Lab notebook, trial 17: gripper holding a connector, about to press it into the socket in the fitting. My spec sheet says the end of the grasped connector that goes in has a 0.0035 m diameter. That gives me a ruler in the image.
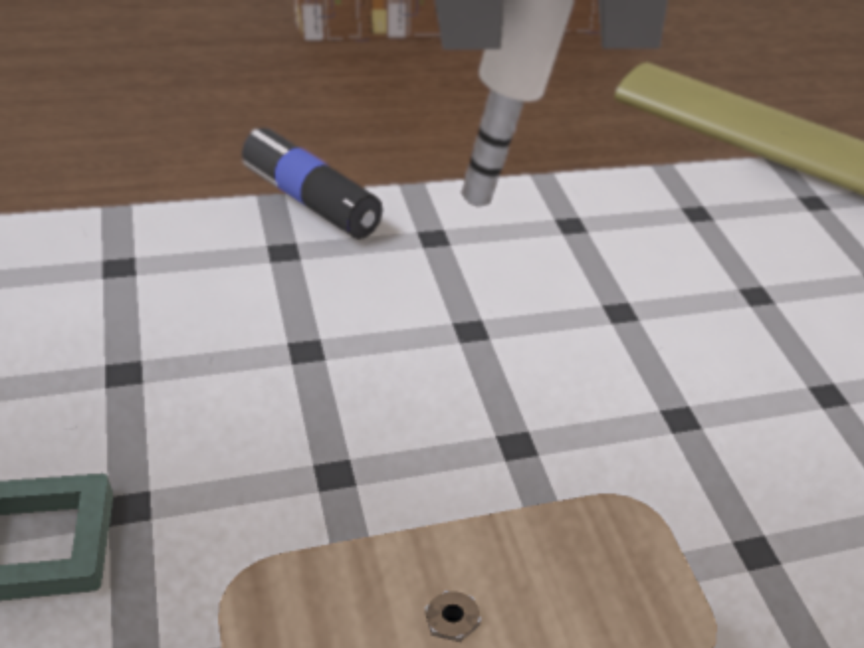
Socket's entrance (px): (453, 613)
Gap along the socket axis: 76 mm

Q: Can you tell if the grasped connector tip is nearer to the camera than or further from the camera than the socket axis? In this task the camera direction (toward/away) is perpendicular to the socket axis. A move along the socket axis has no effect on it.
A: Further

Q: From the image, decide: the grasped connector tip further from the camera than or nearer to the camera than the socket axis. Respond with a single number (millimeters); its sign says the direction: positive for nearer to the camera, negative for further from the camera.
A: -4
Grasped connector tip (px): (475, 200)
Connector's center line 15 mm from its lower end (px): (514, 72)
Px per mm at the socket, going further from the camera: 5.0
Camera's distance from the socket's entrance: 16.0 cm
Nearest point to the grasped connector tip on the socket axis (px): (473, 218)
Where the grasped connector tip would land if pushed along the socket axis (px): (454, 595)

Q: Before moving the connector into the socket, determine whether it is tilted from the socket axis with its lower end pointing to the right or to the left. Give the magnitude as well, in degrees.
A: 12.3° left

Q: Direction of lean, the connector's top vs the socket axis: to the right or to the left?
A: Right
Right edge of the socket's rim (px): (464, 613)
